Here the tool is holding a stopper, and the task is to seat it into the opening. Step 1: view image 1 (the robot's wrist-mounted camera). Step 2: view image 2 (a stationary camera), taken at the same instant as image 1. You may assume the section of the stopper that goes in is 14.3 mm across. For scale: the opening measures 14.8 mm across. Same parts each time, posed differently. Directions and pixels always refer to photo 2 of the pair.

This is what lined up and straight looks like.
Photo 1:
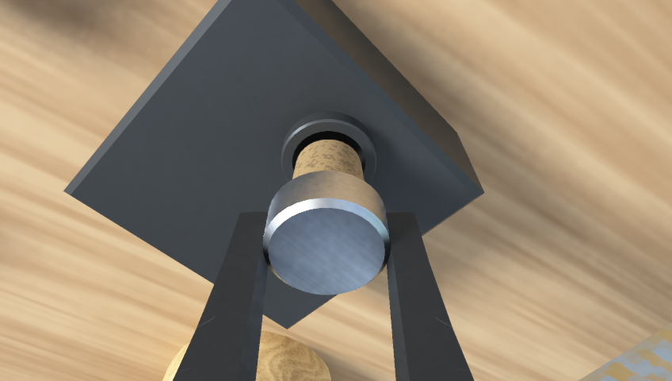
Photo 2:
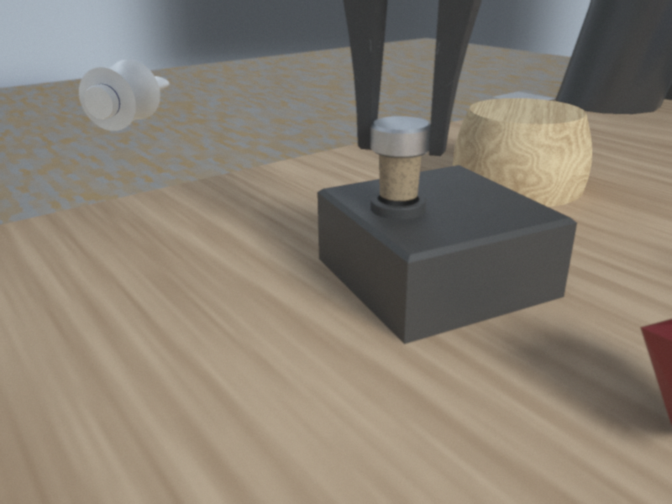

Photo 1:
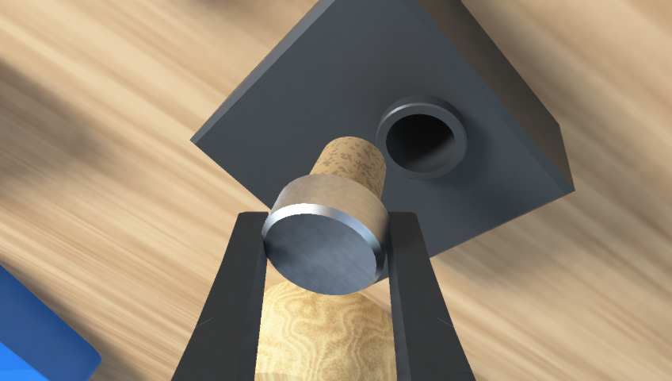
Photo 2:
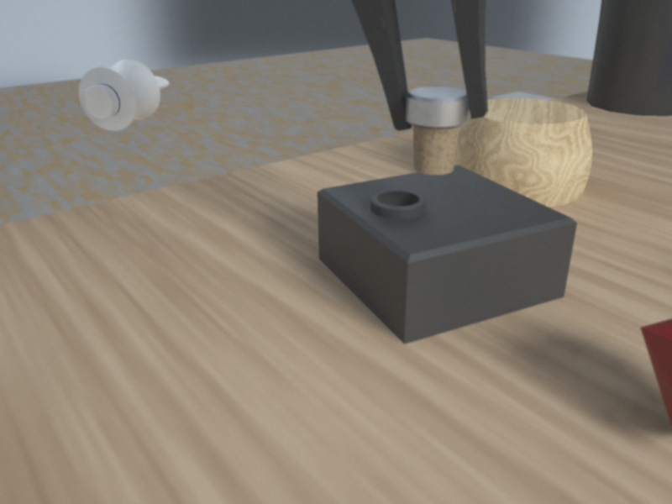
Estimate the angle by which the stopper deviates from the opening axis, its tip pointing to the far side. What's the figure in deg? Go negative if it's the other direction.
0
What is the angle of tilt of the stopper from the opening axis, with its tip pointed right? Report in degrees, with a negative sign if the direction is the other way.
0
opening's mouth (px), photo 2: (398, 198)
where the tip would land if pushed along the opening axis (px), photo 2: (431, 204)

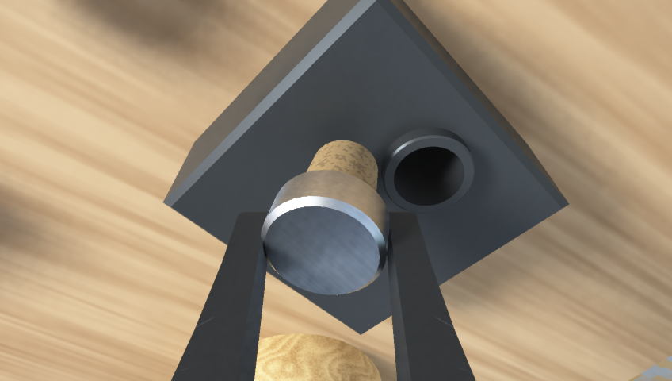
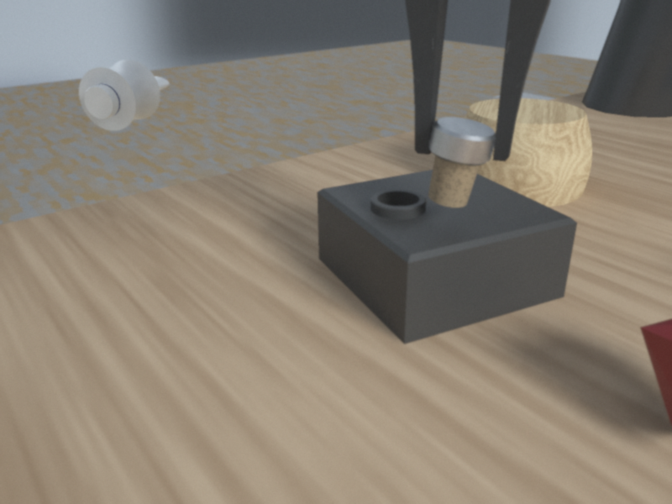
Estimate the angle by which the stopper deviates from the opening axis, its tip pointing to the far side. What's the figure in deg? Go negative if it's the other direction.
+2
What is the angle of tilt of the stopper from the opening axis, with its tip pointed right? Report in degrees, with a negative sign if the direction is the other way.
-9
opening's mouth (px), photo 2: (398, 198)
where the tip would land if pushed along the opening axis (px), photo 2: (446, 208)

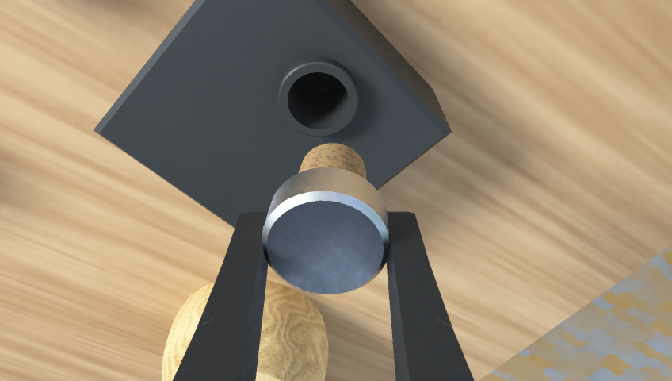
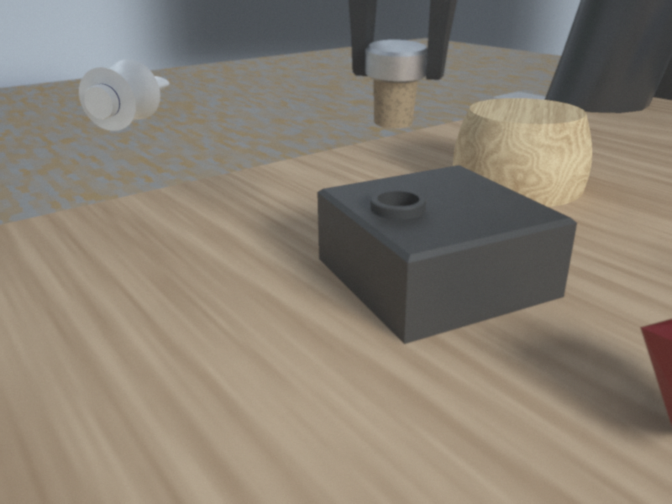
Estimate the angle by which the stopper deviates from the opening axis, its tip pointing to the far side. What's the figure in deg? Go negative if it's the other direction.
+5
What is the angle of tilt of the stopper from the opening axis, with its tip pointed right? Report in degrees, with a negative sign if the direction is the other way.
-1
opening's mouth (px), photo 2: (398, 198)
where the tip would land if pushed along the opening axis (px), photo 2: (390, 193)

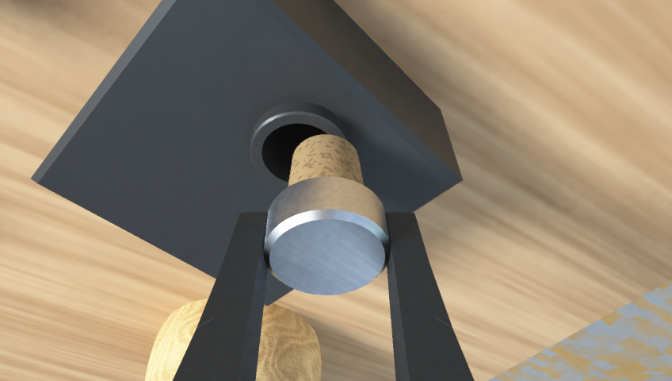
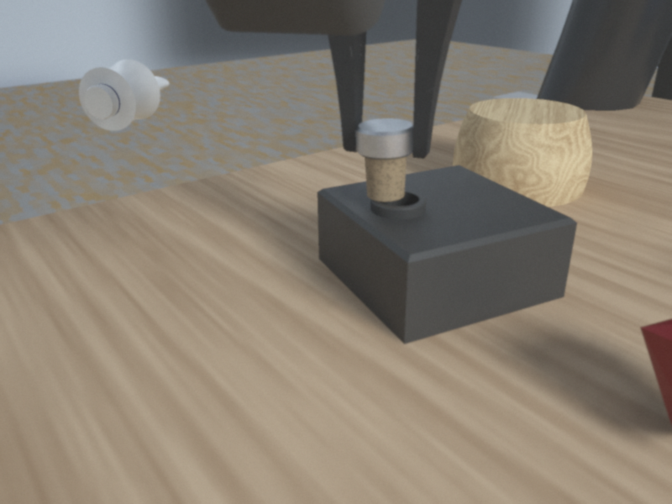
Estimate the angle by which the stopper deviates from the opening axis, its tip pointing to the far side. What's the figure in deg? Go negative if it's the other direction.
0
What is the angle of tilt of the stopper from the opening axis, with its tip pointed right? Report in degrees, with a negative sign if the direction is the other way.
+2
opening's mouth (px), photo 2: (398, 198)
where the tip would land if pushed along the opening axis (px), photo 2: (385, 195)
